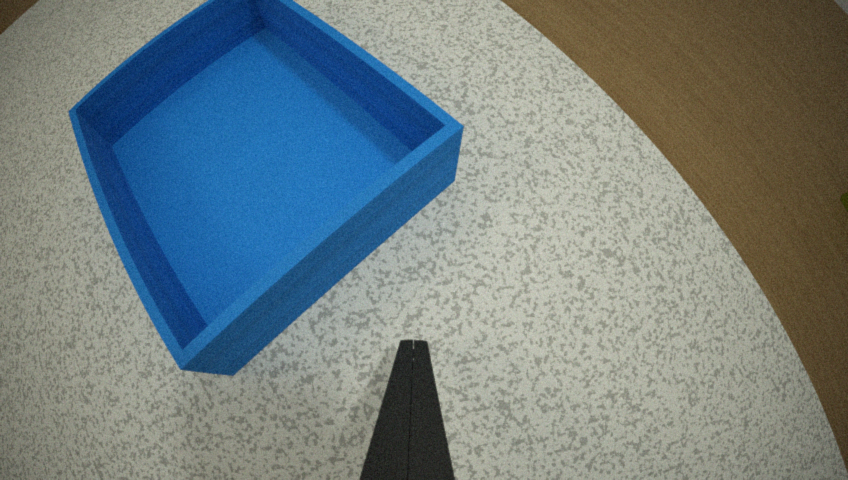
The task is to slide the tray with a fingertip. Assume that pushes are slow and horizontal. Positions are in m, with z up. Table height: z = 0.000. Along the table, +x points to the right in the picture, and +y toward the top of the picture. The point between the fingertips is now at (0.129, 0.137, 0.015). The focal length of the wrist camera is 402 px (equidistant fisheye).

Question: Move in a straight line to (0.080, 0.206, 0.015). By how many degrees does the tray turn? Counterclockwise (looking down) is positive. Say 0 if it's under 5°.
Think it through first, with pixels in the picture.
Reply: The push goes from (413, 346) to (282, 152).
In the picture, it goes mostly up.
The center of mass is at (234, 143). Projected to the push's height, it's at (231, 138).
The push's line passes right of the center of mass.
Pushing up, right of the center of mass, turns it counterclockwise.
Answer: 7
